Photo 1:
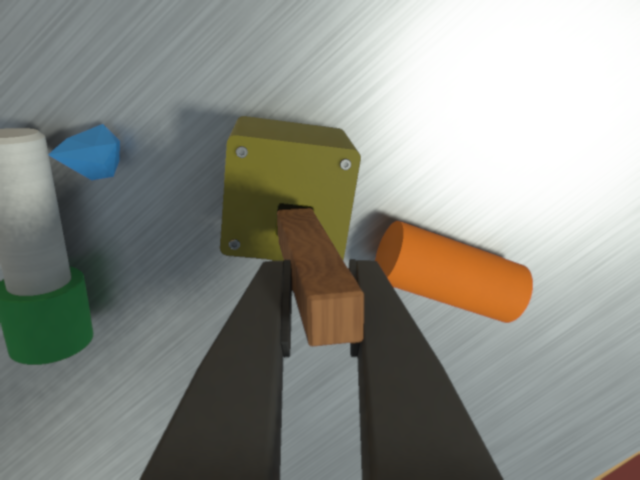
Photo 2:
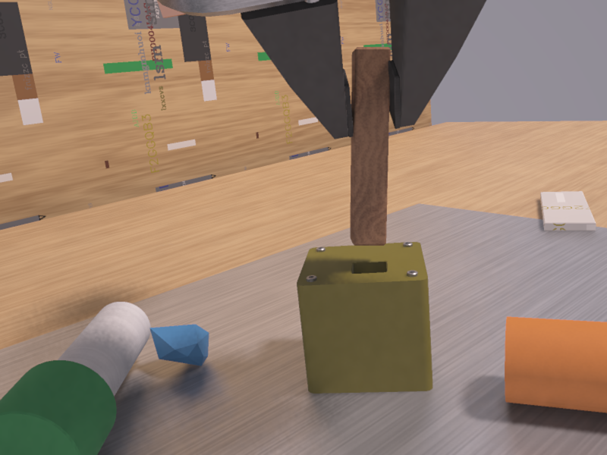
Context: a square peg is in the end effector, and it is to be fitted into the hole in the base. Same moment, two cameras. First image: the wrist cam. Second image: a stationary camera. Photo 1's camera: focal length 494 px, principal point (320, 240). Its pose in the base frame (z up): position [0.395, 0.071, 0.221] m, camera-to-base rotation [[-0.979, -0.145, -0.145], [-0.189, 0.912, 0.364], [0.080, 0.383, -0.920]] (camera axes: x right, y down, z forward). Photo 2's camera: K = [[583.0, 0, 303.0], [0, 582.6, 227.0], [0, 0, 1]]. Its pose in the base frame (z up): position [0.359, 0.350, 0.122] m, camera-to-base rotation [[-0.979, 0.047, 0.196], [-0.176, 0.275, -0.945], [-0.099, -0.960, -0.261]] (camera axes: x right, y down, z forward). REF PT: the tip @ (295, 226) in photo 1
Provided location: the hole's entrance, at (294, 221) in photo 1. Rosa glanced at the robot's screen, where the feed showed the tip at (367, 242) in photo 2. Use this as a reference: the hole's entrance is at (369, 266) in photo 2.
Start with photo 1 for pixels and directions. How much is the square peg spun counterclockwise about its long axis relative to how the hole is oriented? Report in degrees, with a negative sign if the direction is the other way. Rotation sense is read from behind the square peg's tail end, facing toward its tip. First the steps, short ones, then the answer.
Across its tip, its midline runs from (280, 227) to (310, 225)
Matched to the hole, that would run from (280, 224) to (310, 227)
So it's rolled about 8° counterclockwise
=> 8
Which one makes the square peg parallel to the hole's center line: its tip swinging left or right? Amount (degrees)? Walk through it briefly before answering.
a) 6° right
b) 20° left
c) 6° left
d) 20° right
Tip at (295, 226)
50 mm back along its center line: (319, 280)
If it were straight, that would be at (301, 292)
The difference has a component of 18.3 px right
At about 3.76 px/mm, that's 18.3 / 3.76 = 4.9 mm
Its tail end leans asin(4.9 / 50) = 6° that way, so its tip points left
=> a
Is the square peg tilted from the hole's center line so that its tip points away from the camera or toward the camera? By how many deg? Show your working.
Tip at (295, 226)
50 mm back along its center line: (319, 280)
If it were straight, that would be at (301, 292)
The difference has a component of 9.7 px toward the camera
At about 3.32 px/mm, that's 9.7 / 3.32 = 2.9 mm
Its tail end leans asin(2.9 / 50) = 3° that way, so its tip points away from the camera
=> away, 3°
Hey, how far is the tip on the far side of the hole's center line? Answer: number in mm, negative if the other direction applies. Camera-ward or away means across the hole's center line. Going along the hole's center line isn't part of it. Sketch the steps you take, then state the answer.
Photo 1: tip at (295, 226), hole at (294, 221)
Photo 2: tip at (367, 242), hole at (369, 266)
Let g be the gap along the axis, d the offset away from photo 1's camera, and s the offset to the right in photo 1
s ≈ 0.3 mm
In photo 1 it looks 1.7 mm out along the axis: 0.35 g + 0.94 d = 1.7
In photo 2 it looks 9.5 mm out along the axis: 0.94 g - 0.33 d + 0.05 s = 9.5
Solving: g = 9.5 mm, d = -1.7 mm
=> -1.7
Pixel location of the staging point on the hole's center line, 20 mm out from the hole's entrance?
(296, 241)
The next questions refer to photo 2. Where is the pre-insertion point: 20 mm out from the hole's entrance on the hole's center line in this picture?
(365, 217)
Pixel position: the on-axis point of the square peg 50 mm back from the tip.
(369, 111)
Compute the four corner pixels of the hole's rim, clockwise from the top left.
(353, 262), (386, 260), (386, 271), (351, 273)
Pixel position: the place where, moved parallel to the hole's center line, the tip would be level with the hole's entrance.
(369, 265)
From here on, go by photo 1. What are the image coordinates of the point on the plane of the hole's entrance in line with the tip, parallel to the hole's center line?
(294, 217)
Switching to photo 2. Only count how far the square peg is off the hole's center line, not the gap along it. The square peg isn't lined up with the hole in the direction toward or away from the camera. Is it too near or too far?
Too far
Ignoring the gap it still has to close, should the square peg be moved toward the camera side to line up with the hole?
Yes
